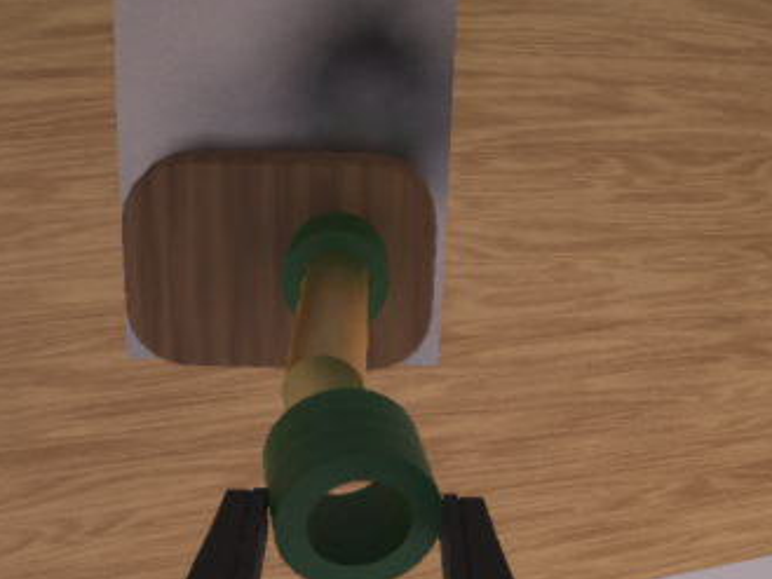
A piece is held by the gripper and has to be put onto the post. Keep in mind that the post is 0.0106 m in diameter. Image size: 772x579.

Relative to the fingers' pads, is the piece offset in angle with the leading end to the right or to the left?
Left
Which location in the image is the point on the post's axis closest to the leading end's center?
(317, 456)
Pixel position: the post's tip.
(323, 394)
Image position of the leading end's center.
(341, 454)
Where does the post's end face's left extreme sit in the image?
(281, 391)
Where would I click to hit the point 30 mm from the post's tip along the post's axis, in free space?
(311, 509)
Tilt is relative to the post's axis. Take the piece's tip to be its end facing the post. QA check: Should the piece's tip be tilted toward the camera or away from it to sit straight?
The tip should be tilted 8° away from the camera.
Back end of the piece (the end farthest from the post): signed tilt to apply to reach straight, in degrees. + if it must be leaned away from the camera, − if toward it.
-8°
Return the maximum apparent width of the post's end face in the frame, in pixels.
84
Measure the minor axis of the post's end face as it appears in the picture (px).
77
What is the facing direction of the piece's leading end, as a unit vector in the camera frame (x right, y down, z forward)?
[-0.14, -0.63, 0.77]
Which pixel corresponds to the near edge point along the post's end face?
(326, 355)
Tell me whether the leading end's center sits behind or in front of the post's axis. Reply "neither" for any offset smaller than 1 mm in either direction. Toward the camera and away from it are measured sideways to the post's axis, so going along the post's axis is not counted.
neither
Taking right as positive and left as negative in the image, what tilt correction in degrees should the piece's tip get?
10°
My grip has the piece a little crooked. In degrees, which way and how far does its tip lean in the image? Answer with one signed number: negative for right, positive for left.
10°
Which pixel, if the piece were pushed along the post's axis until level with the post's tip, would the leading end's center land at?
(344, 392)
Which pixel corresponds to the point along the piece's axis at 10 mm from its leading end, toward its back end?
(355, 507)
